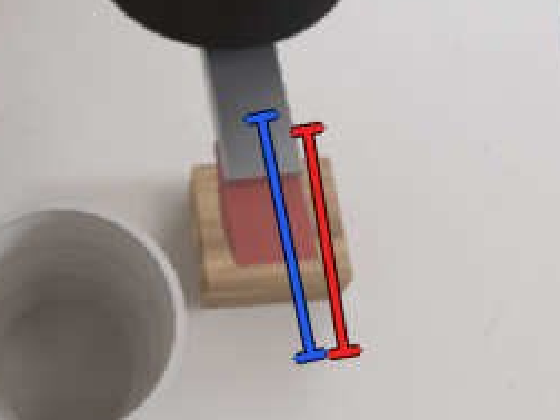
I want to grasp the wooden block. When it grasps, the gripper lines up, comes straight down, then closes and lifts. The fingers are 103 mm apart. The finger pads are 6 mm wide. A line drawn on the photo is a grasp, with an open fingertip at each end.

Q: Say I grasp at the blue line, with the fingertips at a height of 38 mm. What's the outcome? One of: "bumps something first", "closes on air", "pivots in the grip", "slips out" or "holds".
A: closes on air
